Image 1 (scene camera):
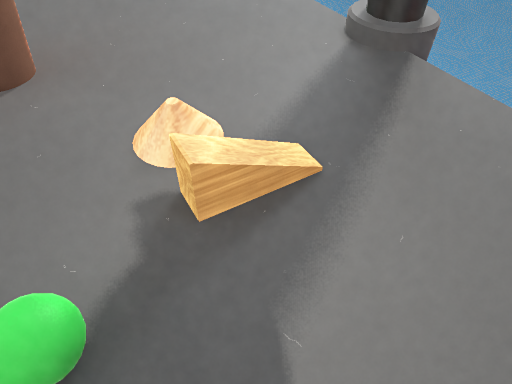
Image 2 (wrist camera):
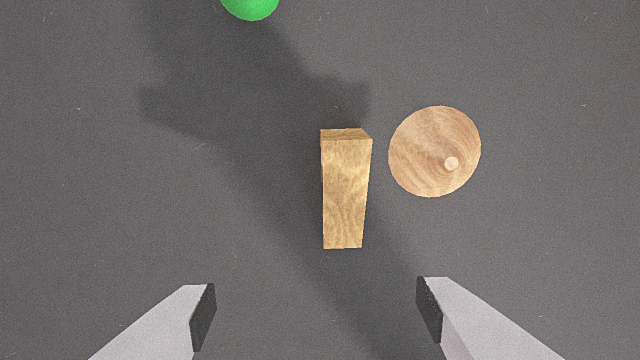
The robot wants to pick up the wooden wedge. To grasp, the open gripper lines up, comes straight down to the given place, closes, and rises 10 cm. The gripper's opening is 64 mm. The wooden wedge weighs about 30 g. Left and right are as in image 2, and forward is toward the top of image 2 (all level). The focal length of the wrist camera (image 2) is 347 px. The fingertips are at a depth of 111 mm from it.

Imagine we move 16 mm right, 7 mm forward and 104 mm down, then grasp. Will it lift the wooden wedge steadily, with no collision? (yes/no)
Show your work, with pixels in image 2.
Open fingertips: (287, 181) and (392, 178)
Their height above the table: 23 mm
Way in: clear.
The fingers overlap it by 9 mm from their tips.
Width at the pads: 26 mm
Once gripped, the pads press on it head-on.
Weight: about 30 g
Center of mass: (343, 179), 2 mm horizontally from the middle of where it's gripped
The pads can hold that.
Answer: yes
